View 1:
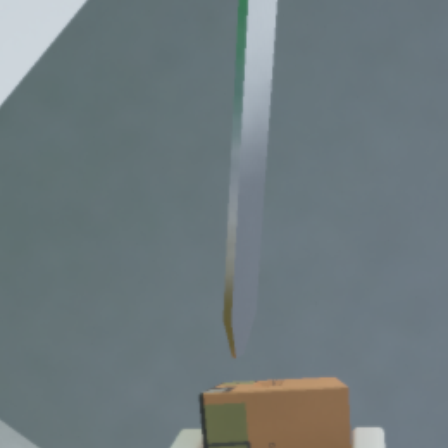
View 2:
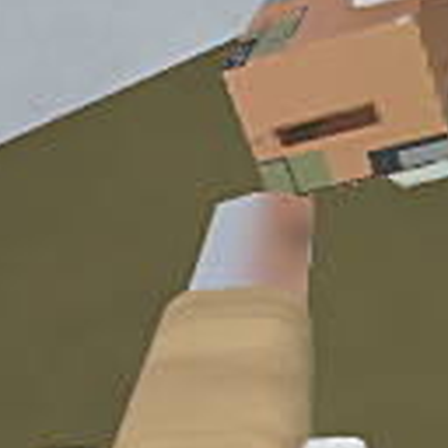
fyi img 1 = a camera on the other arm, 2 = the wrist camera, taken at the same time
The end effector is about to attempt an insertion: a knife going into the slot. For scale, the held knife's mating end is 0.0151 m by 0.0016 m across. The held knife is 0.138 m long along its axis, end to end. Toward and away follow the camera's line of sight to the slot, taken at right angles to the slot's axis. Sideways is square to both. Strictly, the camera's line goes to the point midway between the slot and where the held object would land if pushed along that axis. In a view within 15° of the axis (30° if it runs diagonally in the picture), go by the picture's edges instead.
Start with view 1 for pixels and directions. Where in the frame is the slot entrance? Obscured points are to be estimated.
[268, 383]
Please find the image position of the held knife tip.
[238, 355]
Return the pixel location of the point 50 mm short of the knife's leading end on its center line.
[254, 69]
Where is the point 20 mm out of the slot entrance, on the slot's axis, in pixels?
[261, 271]
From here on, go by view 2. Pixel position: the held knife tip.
[268, 194]
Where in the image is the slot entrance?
[326, 129]
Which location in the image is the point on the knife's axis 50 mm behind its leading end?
[249, 288]
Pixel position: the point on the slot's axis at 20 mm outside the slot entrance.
[304, 182]
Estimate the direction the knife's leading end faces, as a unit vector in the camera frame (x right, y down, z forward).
[-0.01, -0.45, 0.89]
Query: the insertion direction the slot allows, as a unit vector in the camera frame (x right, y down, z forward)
[0.14, -0.61, 0.78]
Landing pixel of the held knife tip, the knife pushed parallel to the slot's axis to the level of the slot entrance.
[274, 180]
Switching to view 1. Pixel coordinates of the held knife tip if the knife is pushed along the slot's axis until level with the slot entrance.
[240, 382]
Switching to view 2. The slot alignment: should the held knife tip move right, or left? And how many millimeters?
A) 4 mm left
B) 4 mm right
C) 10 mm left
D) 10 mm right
B
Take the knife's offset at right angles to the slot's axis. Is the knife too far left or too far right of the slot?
left
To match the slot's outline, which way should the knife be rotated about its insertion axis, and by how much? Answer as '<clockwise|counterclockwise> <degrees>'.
counterclockwise 14
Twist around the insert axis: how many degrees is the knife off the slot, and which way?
14°, clockwise
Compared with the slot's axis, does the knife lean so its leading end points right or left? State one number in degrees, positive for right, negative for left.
-3
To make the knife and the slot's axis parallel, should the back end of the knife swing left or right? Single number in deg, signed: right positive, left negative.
-3
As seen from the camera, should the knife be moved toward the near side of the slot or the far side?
near
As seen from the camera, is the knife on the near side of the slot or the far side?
far
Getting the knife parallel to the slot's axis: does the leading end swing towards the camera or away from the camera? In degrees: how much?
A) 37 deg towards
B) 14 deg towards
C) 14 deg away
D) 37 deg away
B
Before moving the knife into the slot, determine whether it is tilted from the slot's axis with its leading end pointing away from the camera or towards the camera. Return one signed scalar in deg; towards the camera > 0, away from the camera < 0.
-14
